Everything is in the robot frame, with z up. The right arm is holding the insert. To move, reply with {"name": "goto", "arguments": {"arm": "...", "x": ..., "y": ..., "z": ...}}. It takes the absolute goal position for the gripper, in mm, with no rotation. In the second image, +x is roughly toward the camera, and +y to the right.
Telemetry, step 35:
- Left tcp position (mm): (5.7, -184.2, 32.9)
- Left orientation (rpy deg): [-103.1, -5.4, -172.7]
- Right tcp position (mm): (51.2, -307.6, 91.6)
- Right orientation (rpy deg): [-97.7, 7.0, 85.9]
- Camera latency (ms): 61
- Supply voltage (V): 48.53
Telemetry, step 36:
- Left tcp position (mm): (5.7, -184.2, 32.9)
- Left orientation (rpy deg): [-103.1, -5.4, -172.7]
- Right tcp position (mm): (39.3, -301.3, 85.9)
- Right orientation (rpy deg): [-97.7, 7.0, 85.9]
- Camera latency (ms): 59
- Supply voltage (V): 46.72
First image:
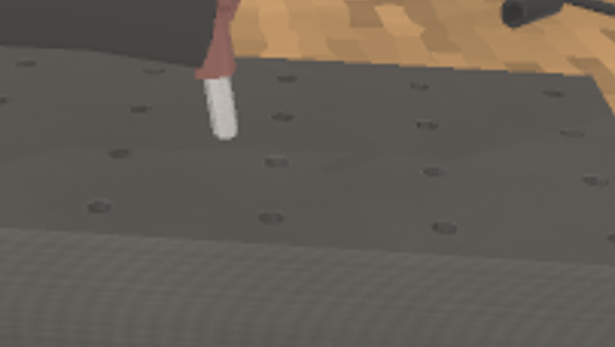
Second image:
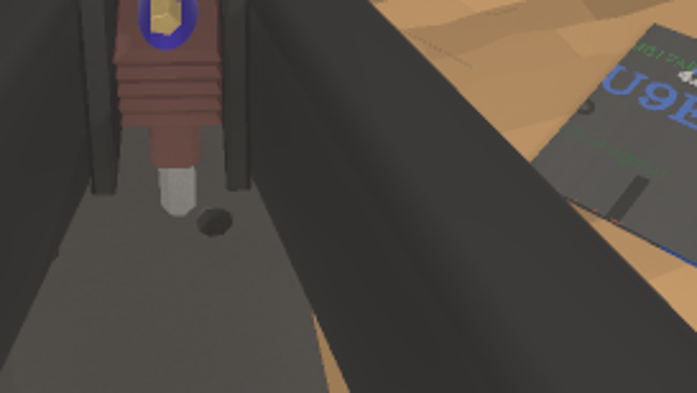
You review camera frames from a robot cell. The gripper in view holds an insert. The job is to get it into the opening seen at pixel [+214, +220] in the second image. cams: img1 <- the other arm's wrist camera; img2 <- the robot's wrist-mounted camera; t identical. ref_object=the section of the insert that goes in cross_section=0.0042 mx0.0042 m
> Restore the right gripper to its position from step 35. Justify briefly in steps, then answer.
Now at (39.3, -301.3, 85.9)
Move by (11.9, -6.3, 5.7)
x: 39.3 + 11.9 = 51.2
y: -301.3 - 6.3 = -307.6
z: 85.9 + 5.7 = 91.6
Answer: {"name": "goto", "arguments": {"arm": "right", "x": 51.2, "y": -307.6, "z": 91.6}}

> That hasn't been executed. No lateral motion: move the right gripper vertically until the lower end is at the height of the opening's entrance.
{"name": "goto", "arguments": {"arm": "right", "x": 39.3, "y": -301.3, "z": 71.9}}
